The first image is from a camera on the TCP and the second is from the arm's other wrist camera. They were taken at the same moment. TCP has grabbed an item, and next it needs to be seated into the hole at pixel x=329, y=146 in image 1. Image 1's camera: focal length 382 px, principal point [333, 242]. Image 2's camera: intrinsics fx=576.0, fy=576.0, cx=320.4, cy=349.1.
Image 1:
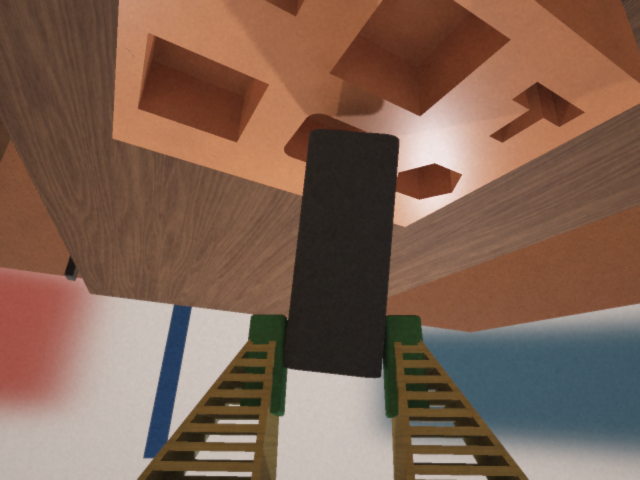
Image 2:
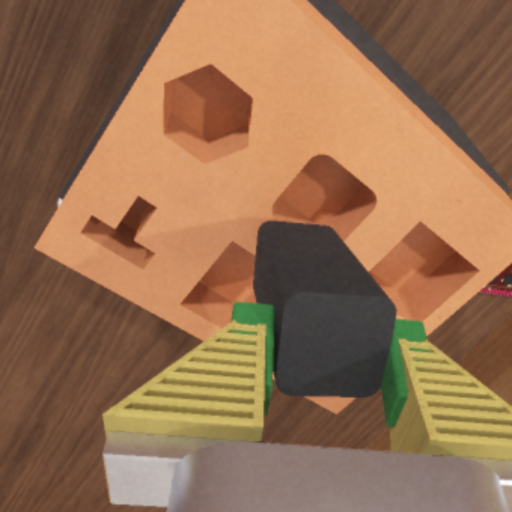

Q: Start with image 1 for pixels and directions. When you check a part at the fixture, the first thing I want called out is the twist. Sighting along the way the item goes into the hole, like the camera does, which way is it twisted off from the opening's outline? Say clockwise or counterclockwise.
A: counterclockwise
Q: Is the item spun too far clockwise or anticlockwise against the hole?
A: anticlockwise
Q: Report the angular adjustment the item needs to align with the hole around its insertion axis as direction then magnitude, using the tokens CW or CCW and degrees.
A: CW 31
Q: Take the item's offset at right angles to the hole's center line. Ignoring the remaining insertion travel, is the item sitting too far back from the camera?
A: No.
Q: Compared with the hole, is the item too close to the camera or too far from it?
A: Too close
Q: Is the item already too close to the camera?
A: Yes
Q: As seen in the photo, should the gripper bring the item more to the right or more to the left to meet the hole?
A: It should bring it more to the left.
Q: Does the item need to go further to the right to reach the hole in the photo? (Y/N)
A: N
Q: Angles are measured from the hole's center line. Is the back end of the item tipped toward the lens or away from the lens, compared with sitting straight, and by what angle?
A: Away from the lens, 14°
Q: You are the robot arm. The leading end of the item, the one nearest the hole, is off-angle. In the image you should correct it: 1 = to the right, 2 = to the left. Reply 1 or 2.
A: 2
